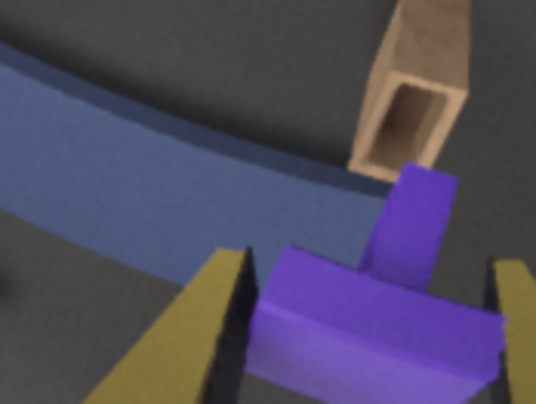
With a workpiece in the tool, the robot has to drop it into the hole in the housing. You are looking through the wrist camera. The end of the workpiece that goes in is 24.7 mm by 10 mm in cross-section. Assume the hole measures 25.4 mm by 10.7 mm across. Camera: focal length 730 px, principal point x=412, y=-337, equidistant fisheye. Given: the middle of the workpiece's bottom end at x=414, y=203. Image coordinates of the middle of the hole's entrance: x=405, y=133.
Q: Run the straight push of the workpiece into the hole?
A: No. Tilt the workpiece's back end 9° right and 9° to the near side, pivoting on its leading end. Move the workpiece 3 mm left. Then push it straight in.
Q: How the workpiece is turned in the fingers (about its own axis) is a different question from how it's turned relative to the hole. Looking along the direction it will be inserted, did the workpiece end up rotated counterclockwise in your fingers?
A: No
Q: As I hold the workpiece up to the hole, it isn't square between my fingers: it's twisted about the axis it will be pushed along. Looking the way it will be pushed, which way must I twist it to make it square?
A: Counterclockwise
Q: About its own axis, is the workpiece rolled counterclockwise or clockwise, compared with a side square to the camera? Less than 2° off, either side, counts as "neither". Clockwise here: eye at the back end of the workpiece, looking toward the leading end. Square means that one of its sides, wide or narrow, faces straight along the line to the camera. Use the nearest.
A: Clockwise
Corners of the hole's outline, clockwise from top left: x=399, y=83, x=450, y=98, x=411, y=178, x=363, y=165
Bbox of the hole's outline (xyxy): [363, 83, 450, 178]
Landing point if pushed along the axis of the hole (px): x=422, y=135
